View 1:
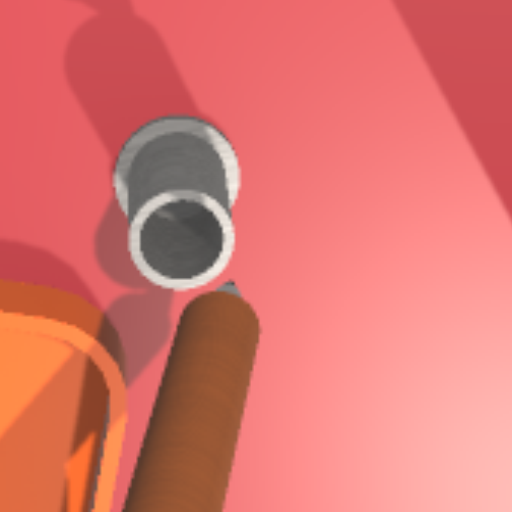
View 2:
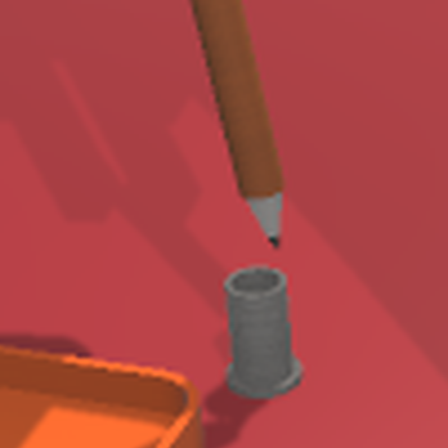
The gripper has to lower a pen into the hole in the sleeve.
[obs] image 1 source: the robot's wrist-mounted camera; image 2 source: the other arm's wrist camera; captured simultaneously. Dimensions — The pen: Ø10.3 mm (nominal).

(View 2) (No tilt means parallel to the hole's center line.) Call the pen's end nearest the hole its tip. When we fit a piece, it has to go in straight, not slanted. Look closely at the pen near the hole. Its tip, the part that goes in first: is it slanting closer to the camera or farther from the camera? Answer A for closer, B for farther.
A

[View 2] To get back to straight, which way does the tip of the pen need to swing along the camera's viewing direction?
Away from the camera

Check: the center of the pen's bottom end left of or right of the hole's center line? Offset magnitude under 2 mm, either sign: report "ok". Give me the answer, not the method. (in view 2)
right

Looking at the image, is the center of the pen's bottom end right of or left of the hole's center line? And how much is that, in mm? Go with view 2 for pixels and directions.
right, 5.5 mm

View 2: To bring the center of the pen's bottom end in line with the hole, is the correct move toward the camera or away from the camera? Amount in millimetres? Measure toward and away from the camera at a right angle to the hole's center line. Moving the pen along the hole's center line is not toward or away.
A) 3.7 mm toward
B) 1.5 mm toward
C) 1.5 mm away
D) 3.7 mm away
D

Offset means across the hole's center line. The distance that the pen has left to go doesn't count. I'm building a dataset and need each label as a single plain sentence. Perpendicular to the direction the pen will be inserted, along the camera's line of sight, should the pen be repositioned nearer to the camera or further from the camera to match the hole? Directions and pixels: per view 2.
It should be repositioned further from the camera.

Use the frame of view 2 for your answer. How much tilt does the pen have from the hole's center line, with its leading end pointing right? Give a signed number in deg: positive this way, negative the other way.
8

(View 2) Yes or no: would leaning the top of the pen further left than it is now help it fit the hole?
no
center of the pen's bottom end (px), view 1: [230, 283]
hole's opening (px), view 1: [181, 240]
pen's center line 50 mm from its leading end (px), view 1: [186, 457]
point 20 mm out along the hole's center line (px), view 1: [185, 297]
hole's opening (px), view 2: [255, 281]
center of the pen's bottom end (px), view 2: [276, 248]
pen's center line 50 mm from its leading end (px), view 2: [225, 37]
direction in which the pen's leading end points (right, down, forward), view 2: [0.19, 0.84, 0.51]
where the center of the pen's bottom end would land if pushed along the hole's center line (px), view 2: [280, 287]
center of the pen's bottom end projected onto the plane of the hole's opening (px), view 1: [227, 255]
